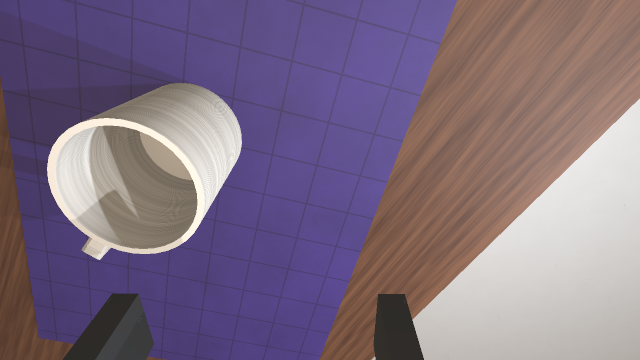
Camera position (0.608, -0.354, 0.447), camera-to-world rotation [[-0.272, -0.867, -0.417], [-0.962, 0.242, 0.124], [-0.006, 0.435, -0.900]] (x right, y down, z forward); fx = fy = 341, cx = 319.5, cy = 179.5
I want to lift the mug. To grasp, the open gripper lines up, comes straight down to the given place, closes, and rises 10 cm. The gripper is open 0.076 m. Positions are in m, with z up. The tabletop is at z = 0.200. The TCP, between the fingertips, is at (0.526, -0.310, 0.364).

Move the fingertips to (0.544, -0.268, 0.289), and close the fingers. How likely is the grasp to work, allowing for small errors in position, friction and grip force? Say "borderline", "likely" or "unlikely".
borderline

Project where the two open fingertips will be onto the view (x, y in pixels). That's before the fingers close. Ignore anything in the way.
(126, 194) and (270, 194)
